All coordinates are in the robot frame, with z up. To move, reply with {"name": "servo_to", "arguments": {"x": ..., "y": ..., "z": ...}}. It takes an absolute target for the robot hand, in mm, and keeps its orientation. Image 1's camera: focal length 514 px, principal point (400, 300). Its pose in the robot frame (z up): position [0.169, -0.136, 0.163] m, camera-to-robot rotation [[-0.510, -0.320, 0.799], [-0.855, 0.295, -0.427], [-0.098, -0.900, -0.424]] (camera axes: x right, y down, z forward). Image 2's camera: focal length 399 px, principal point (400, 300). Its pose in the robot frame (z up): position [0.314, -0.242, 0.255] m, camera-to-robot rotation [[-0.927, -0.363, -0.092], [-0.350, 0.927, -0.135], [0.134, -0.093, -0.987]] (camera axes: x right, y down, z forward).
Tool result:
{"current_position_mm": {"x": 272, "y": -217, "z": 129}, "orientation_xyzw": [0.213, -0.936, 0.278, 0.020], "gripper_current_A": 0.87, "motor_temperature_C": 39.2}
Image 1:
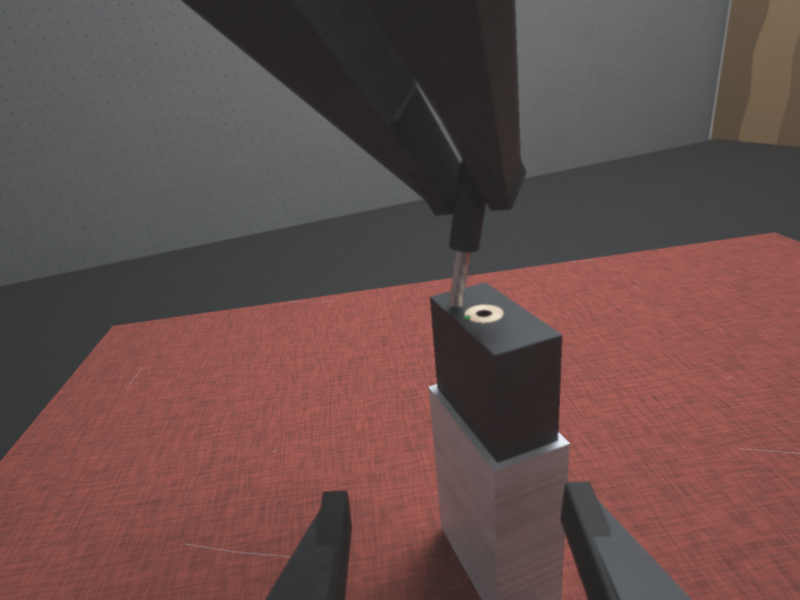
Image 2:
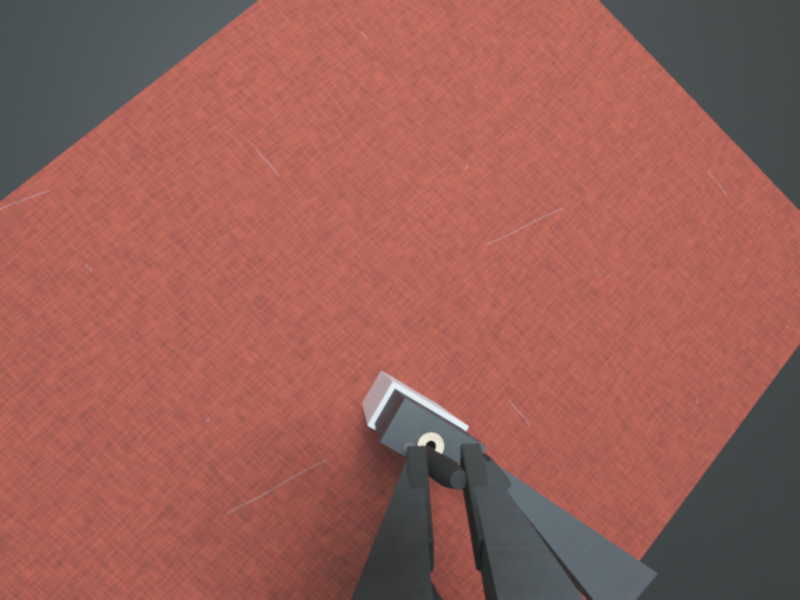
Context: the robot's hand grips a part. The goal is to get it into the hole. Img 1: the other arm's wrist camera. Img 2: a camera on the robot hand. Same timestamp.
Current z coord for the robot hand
129 mm
